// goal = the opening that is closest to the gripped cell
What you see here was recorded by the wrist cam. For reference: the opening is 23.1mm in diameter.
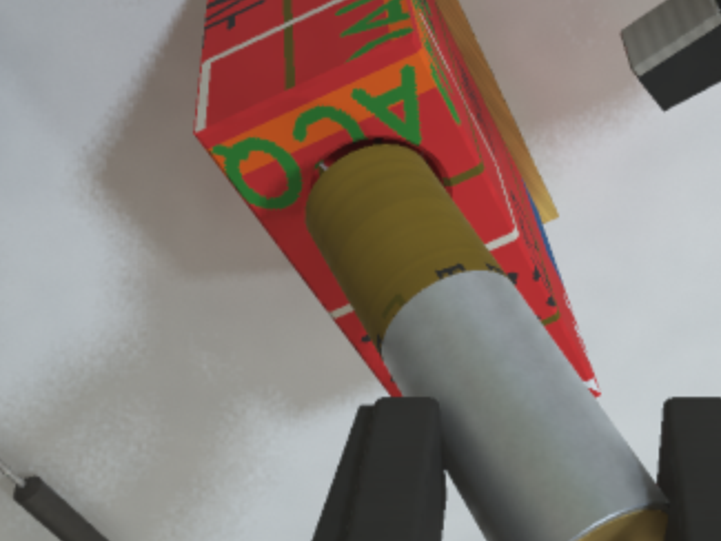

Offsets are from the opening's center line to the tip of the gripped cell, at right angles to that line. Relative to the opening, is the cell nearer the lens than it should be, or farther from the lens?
Nearer

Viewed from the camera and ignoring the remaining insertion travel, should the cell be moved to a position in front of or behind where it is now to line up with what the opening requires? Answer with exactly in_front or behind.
behind

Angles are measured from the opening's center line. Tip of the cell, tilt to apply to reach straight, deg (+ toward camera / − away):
-8.6°

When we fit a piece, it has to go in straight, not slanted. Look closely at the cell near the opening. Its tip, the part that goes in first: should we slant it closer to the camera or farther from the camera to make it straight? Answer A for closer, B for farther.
B

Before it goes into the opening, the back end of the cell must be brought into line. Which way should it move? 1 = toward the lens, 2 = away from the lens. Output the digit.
1

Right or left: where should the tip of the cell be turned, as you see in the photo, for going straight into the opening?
right

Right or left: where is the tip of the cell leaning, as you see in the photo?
left

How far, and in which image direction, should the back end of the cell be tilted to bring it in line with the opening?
17.8° to the left

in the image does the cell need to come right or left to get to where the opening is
right

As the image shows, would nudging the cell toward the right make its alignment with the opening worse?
No
